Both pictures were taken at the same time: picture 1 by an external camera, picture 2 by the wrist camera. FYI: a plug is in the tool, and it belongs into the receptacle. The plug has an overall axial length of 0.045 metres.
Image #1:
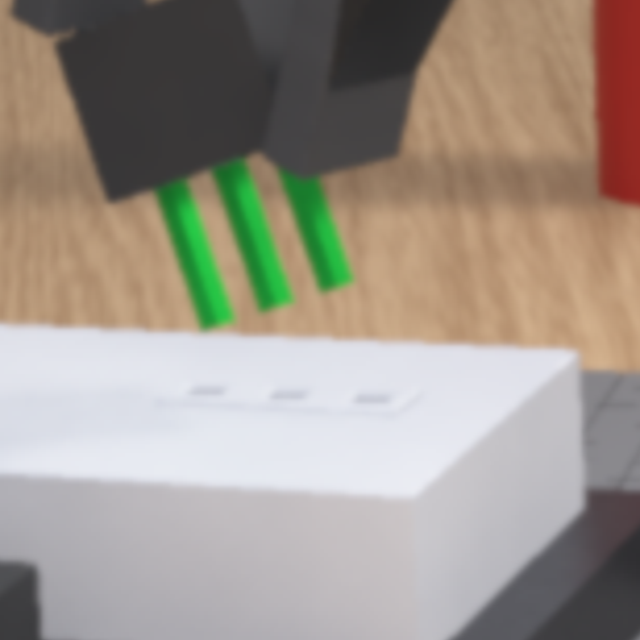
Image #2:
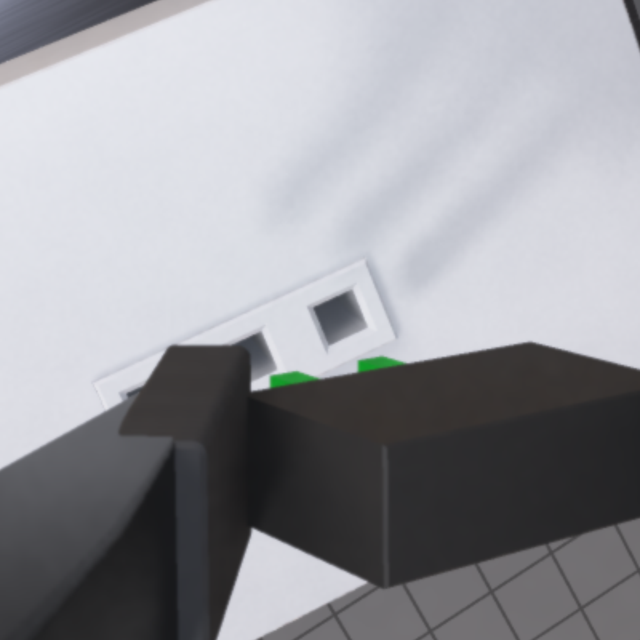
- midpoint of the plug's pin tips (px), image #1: (277, 308)
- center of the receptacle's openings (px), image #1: (287, 392)
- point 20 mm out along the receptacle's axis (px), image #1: (279, 250)
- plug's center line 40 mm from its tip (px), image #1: (182, 32)
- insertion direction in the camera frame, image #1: [0.06, 0.98, 0.20]
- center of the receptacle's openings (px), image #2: (250, 361)
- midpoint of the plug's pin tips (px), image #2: (283, 388)
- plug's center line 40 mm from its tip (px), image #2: (511, 466)
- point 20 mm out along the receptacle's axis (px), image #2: (286, 405)
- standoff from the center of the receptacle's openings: 11.7 mm
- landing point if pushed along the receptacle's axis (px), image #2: (262, 363)
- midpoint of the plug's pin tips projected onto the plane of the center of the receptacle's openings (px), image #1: (281, 390)

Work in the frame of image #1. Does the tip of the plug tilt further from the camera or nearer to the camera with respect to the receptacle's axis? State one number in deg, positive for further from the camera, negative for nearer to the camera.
-13

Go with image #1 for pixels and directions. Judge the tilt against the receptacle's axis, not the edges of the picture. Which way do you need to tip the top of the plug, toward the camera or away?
toward

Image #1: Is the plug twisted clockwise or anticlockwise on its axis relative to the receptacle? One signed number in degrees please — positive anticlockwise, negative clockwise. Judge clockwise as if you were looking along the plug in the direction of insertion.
-22

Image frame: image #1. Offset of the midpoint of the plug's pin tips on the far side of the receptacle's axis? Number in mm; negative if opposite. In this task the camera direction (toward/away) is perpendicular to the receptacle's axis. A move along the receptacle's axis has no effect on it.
1.2

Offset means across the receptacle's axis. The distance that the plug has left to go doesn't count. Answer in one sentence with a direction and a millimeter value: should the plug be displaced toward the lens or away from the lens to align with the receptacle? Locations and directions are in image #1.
It should be displaced 1.2 mm toward the lens.

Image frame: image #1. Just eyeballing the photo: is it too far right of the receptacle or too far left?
It's too far left.

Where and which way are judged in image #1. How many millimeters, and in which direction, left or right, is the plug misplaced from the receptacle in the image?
0.8 mm, left
